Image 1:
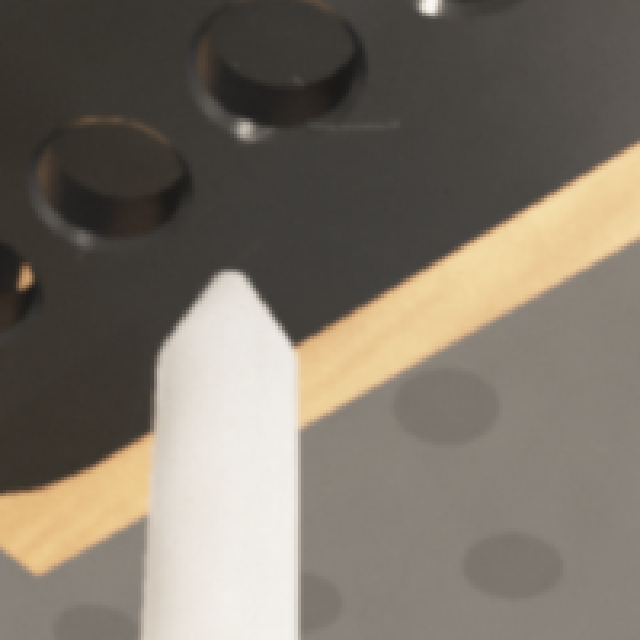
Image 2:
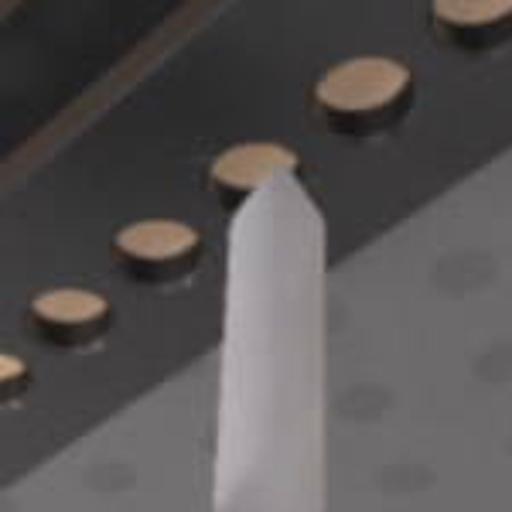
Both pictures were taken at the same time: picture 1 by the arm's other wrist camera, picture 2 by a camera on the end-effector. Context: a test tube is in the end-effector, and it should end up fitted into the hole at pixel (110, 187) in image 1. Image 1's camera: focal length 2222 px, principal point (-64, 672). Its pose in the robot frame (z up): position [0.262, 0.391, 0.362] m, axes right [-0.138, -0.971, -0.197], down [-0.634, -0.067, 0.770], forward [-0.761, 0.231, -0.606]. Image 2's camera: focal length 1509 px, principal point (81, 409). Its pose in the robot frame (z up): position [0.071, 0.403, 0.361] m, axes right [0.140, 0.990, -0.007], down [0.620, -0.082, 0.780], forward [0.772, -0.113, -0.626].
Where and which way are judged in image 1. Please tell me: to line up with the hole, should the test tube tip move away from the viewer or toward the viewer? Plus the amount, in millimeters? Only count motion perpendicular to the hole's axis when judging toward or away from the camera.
away, 1.7 mm

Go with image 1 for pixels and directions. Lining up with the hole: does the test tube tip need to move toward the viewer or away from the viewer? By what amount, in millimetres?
away, 1.7 mm

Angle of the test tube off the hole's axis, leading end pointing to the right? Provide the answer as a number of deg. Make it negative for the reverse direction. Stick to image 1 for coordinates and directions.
-5

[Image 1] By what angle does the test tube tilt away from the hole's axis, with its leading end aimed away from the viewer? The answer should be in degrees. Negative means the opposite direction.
+1

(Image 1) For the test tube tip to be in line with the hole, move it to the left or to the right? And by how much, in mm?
left, 8.7 mm

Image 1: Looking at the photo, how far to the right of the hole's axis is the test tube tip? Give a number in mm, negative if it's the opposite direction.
+8.7
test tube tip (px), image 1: (229, 284)
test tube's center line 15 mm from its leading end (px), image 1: (224, 457)
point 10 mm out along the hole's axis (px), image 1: (86, 288)
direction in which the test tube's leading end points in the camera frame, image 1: [0.10, -0.78, 0.62]
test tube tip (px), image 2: (279, 173)
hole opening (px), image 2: (364, 103)
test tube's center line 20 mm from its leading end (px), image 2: (274, 333)
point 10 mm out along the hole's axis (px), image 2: (376, 174)
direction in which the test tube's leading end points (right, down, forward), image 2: [0.10, -0.78, 0.62]
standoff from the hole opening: 8.9 mm
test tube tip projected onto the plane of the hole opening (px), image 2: (272, 111)
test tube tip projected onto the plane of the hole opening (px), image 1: (245, 193)

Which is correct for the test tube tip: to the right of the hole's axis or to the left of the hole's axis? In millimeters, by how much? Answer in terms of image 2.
left, 8.8 mm

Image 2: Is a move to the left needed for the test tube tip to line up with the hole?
no
